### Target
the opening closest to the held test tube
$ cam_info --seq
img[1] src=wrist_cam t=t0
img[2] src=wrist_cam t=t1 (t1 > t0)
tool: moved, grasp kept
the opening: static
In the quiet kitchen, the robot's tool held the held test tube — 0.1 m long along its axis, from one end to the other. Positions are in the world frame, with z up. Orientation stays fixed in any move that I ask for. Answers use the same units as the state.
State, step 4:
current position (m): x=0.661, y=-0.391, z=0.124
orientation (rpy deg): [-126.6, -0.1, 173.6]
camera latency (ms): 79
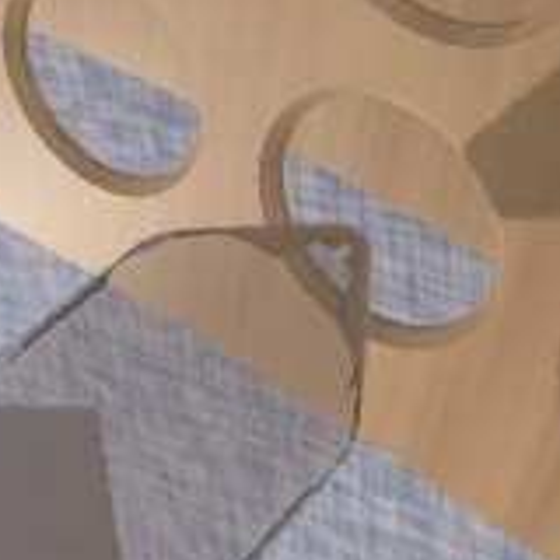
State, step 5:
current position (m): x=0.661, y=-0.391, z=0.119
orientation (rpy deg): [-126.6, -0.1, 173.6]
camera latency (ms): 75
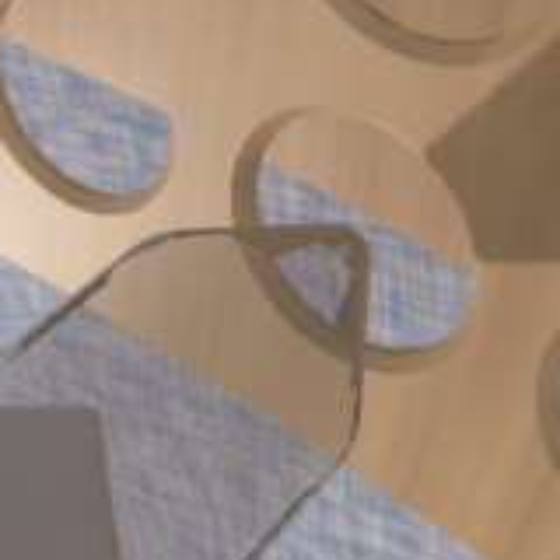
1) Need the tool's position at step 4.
x=0.661, y=-0.391, z=0.124
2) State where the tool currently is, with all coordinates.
x=0.661, y=-0.391, z=0.119
